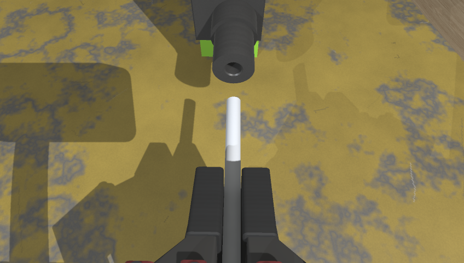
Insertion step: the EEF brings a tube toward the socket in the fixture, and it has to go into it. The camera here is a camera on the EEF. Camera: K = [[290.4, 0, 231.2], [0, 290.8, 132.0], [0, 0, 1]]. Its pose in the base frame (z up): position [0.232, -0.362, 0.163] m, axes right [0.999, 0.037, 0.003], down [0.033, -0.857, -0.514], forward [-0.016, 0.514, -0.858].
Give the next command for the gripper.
It's lined up and straight, so slide it straight in.
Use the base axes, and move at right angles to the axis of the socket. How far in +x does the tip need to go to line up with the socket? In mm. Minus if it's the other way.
-0.3
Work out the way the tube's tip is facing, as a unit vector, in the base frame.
[-0.02, 1.00, 0.00]
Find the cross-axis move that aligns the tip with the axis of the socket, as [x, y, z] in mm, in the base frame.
[-0.3, 0.0, 0.0]
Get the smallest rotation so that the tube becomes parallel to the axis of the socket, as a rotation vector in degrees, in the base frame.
[0, 0, 0]
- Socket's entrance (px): (233, 69)
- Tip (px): (233, 100)
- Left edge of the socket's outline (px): (225, 69)
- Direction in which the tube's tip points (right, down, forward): [0.01, -0.86, 0.51]
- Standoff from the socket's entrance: 19.9 mm
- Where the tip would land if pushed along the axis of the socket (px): (234, 69)
